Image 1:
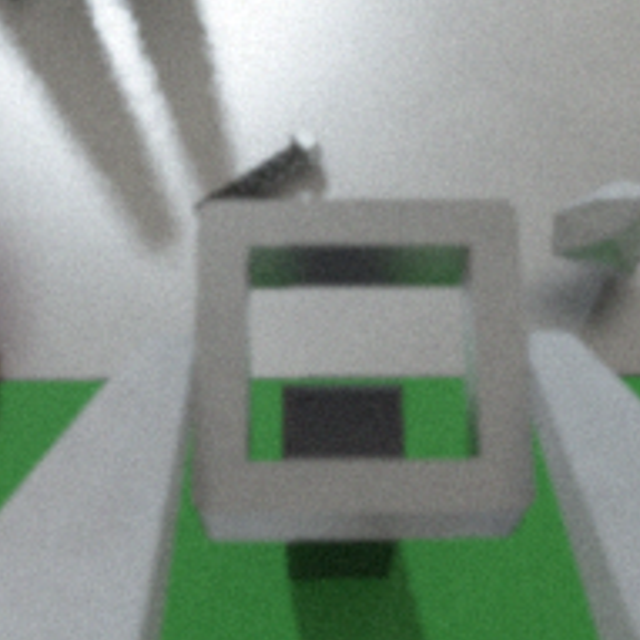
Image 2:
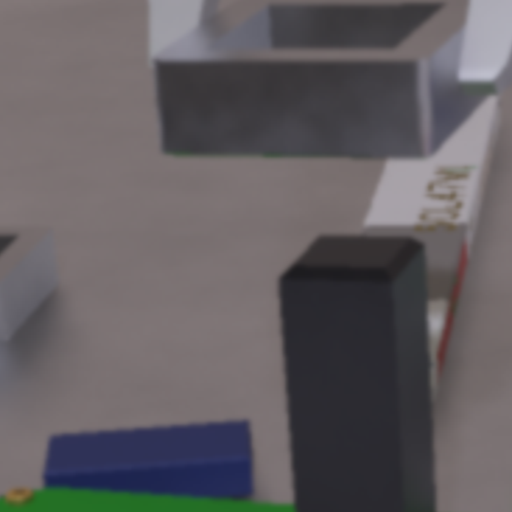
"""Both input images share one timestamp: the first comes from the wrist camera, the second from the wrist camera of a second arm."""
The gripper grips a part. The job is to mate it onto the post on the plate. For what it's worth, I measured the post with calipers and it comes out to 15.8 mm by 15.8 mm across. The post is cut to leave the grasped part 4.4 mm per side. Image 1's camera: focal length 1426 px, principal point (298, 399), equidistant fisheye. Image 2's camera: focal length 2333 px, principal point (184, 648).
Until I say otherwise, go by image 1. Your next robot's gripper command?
It's lined up and straight, so guide it straight on.
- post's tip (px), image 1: (343, 439)
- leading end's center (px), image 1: (358, 387)
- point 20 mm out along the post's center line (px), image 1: (347, 384)
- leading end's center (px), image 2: (333, 119)
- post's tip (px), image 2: (351, 250)
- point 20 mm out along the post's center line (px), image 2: (343, 100)
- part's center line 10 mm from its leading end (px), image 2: (329, 41)
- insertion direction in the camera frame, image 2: [0.09, 0.89, 0.45]
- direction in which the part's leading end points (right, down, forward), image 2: [0.08, 0.89, 0.45]
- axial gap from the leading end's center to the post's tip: 1.8 cm
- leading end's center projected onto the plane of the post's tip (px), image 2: (341, 251)
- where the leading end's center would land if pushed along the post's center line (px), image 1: (353, 435)
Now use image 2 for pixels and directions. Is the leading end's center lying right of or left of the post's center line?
left
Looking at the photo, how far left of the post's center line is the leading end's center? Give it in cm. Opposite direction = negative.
0.1
